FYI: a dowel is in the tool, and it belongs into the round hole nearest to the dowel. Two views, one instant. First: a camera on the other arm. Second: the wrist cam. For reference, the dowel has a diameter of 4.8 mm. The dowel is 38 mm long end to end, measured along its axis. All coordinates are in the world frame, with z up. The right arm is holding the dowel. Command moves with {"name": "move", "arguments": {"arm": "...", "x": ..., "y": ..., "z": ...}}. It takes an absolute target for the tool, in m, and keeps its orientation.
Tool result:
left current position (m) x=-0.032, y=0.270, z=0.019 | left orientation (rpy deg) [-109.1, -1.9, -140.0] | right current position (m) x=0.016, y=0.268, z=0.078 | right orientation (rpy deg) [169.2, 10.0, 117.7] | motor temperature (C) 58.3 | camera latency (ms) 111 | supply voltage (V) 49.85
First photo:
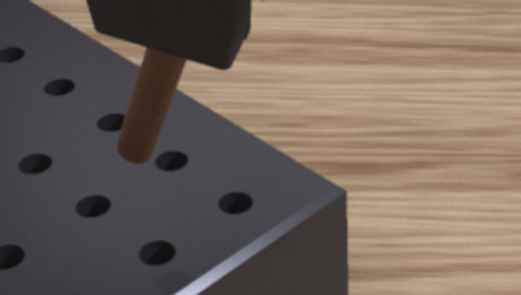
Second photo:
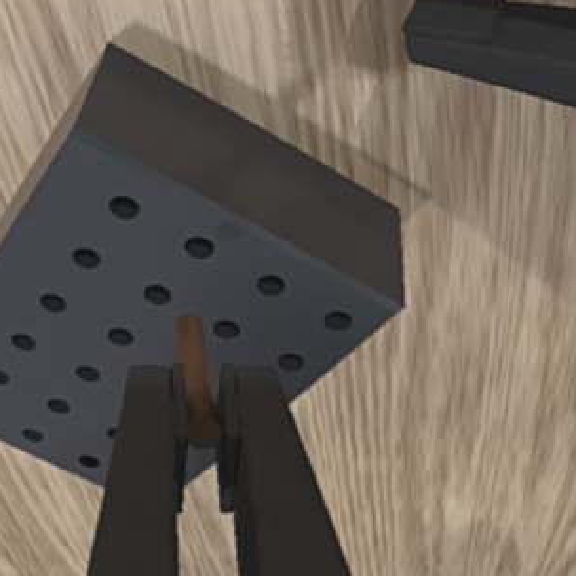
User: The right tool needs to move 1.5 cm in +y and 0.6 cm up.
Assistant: {"name": "move", "arguments": {"arm": "right", "x": 0.016, "y": 0.283, "z": 0.084}}
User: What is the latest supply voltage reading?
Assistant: 49.85 V
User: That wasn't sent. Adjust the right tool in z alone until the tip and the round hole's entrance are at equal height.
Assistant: {"name": "move", "arguments": {"arm": "right", "x": 0.016, "y": 0.268, "z": 0.058}}
